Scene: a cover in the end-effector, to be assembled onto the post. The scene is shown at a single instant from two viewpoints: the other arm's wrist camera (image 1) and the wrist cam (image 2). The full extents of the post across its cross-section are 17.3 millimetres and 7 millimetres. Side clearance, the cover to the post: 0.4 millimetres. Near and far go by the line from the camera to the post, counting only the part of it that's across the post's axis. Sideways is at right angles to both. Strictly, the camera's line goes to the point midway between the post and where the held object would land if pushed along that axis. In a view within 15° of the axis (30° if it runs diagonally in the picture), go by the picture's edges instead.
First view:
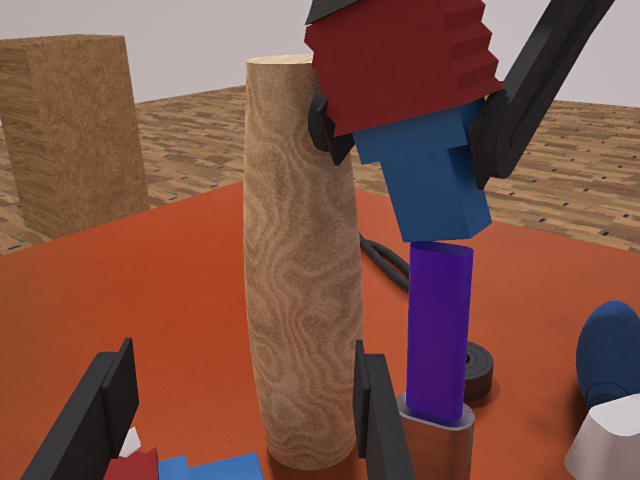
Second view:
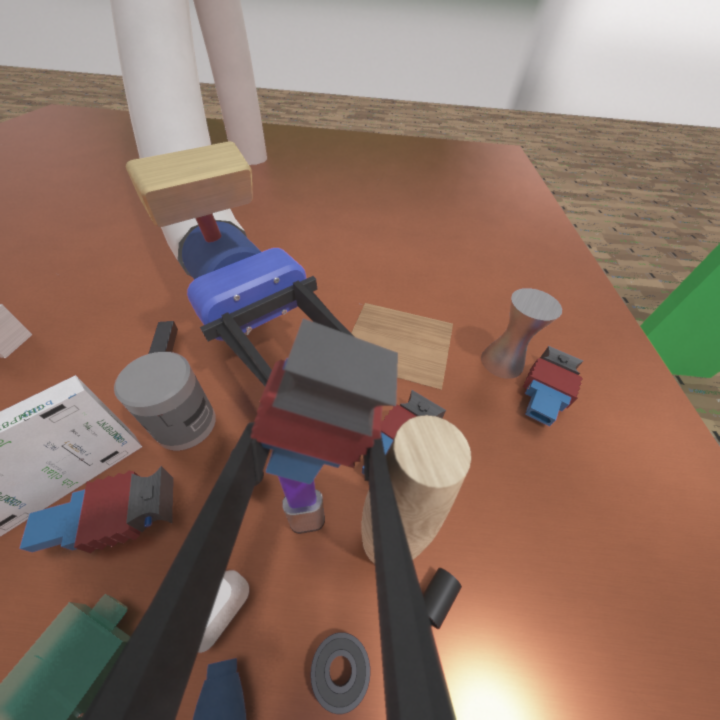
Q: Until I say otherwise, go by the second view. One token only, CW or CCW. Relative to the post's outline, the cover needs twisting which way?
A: CCW

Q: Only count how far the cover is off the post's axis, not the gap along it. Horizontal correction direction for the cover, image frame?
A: right

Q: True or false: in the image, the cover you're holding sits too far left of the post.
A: True

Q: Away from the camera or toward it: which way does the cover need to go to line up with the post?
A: away

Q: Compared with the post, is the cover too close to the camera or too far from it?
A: Too close

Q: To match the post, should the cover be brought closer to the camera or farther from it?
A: Farther

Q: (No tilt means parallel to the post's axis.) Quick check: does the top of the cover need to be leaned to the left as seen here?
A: Yes.

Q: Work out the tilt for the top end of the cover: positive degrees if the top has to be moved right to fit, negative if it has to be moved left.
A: -18°

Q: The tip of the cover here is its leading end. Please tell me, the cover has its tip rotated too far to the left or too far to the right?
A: Too far to the left.

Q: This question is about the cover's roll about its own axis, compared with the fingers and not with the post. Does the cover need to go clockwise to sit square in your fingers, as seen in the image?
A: No
